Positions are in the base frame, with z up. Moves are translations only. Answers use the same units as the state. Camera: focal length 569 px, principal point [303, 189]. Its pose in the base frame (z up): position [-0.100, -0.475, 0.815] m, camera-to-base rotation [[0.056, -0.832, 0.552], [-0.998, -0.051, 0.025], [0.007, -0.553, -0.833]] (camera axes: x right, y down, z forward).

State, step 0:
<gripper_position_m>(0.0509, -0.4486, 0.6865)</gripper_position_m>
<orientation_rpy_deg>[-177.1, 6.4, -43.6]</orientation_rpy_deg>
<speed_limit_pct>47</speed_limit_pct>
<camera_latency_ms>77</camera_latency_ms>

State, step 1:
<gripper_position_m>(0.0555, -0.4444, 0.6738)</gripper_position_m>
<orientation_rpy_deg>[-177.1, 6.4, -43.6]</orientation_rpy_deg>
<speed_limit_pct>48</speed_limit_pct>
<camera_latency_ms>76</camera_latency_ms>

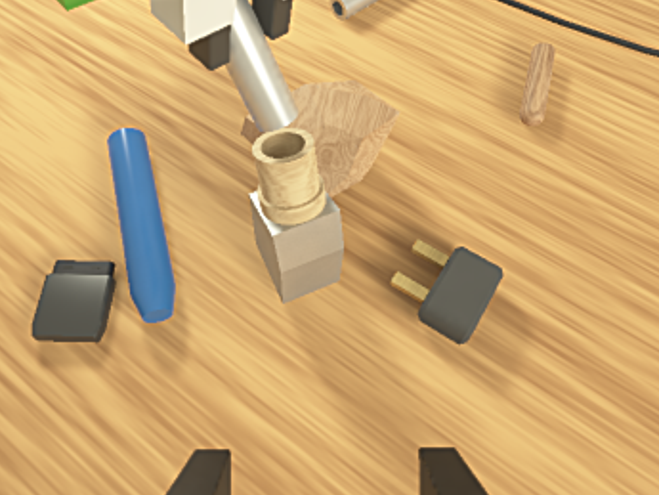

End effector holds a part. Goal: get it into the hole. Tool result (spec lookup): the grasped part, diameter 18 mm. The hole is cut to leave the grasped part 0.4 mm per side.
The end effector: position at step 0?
(0.0509, -0.4486, 0.6865)

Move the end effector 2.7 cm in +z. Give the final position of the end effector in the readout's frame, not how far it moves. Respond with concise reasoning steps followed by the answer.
Now at (0.0555, -0.4444, 0.6738)
Move by (0.0000, 0.0000, 0.0270)
x: 0.0555 + 0.0000 = 0.0555
y: -0.4444 + 0.0000 = -0.4444
z: 0.6738 + 0.0270 = 0.7008
Final answer: (0.0555, -0.4444, 0.7008)
